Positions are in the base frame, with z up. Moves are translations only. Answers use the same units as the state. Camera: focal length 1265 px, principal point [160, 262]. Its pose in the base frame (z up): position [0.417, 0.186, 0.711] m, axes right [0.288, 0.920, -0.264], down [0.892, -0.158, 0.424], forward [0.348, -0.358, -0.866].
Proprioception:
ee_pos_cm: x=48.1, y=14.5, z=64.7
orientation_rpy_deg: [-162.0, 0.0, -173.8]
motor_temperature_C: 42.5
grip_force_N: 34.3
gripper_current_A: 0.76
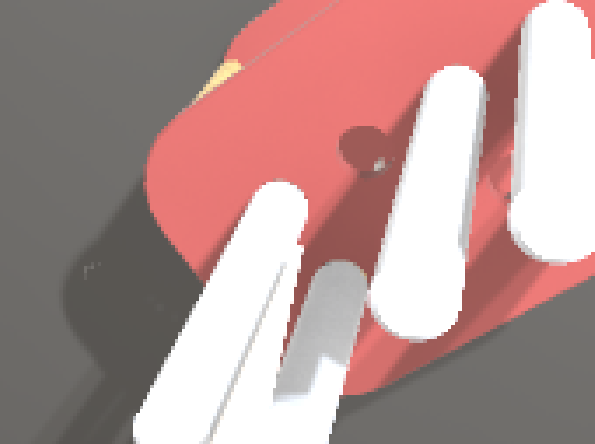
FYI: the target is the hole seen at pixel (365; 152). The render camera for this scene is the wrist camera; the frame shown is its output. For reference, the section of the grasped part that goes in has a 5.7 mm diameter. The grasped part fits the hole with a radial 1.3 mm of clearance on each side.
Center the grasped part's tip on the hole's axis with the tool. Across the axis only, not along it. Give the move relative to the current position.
x=-0.3, y=0.7, z=0.0
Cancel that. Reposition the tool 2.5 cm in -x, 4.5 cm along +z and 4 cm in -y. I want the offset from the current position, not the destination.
x=-2.5, y=-4.0, z=4.5
